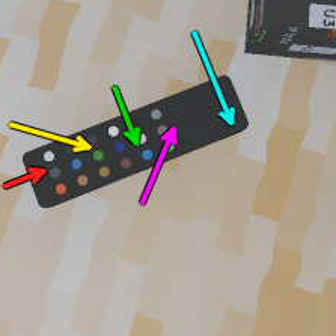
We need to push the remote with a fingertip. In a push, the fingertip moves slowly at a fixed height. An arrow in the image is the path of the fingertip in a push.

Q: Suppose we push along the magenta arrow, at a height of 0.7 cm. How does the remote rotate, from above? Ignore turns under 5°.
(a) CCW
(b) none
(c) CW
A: a
